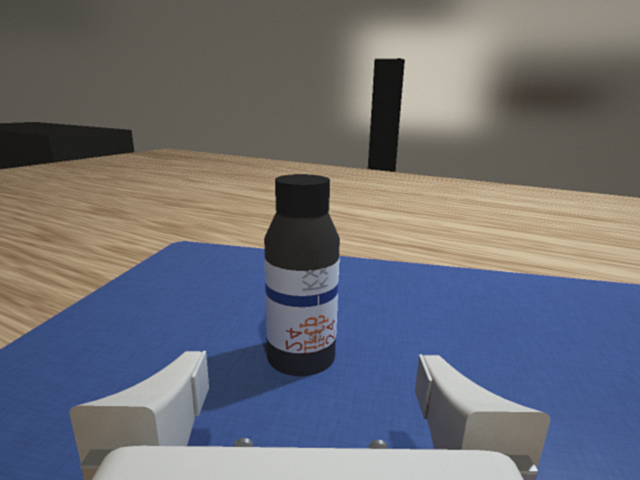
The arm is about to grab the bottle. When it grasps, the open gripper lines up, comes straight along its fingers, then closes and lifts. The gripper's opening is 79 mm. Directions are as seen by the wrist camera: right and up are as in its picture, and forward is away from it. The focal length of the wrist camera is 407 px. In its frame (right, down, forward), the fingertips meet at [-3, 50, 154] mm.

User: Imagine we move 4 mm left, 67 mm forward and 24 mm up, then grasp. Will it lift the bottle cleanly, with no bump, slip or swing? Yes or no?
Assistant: Yes

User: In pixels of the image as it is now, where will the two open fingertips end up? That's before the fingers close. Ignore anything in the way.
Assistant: [234, 286] and [380, 288]
